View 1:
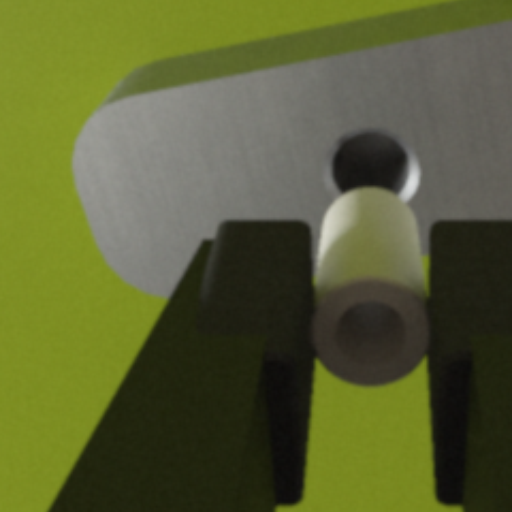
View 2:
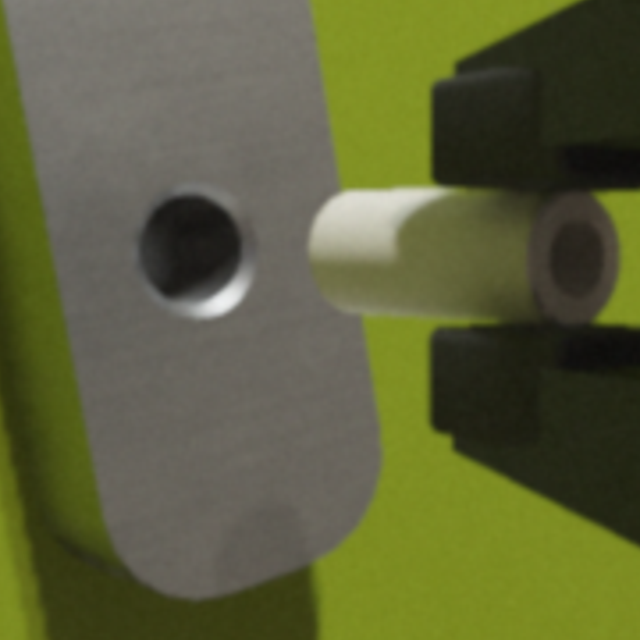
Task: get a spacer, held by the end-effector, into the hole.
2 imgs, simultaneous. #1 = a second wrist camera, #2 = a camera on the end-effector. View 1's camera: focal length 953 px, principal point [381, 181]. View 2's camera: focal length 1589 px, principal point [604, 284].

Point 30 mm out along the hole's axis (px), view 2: [359, 252]
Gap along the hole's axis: 25.0 mm
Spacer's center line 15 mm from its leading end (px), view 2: [473, 255]
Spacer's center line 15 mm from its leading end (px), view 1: [370, 282]
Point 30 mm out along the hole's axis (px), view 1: [370, 276]
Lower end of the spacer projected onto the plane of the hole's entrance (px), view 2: [224, 250]
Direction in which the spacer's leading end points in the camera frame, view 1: [-0.01, -0.28, 0.96]
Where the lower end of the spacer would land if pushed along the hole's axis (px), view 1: [370, 152]
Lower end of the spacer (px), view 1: [370, 232]
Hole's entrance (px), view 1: [370, 172]
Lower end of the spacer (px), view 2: [358, 252]
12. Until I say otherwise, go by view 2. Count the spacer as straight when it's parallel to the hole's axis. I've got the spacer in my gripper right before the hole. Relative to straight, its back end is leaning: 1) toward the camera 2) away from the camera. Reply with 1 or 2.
2
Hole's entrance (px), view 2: [197, 249]
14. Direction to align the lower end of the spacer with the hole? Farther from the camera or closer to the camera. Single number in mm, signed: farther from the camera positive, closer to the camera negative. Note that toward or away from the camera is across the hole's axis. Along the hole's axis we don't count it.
-3.0
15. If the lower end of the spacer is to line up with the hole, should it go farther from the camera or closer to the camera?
Closer
